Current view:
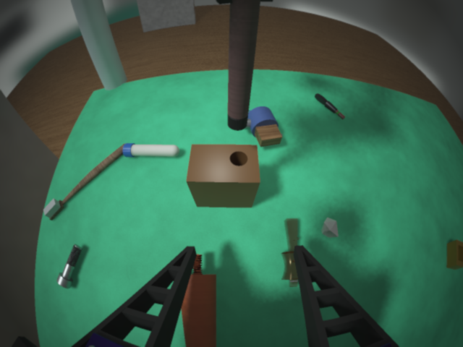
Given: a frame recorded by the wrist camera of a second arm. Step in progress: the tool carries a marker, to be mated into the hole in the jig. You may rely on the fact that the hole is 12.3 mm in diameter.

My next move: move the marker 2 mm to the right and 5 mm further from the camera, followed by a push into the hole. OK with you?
No. That move goes the wrong way. Swing the marker's tail end 3° nearer to the camera, pivoting on its bottom. Move the marker 2 mm to the right and 5 mm nearer to the camera. Then guide it straight in.
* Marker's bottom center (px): (237, 125)
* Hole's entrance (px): (238, 158)
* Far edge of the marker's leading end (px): (237, 119)
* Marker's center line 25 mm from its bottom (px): (239, 89)
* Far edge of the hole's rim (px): (239, 151)
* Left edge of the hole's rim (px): (229, 157)
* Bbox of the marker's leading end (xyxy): [229, 119, 245, 130]
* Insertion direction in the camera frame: [-0.02, 0.50, 0.87]
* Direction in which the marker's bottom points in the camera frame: [-0.03, 0.54, 0.84]
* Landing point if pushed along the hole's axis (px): (235, 152)
